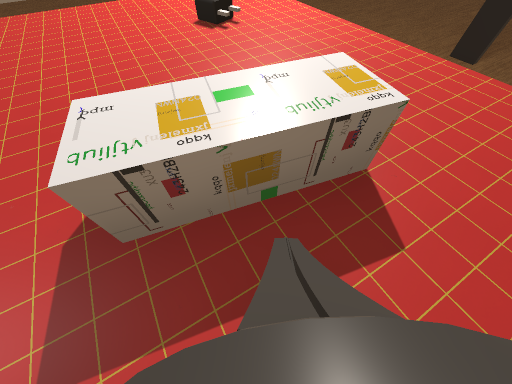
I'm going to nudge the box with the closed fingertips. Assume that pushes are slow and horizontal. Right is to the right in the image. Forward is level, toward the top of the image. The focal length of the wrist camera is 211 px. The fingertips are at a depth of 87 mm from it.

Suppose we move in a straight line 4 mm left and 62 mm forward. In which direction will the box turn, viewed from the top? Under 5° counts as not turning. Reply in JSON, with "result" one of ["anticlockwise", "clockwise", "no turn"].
{"result": "anticlockwise"}

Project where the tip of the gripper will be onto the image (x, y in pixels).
[270, 148]

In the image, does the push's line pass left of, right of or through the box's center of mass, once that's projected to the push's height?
Right of it

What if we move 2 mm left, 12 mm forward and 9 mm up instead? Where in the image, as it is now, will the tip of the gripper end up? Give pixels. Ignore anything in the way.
[280, 218]
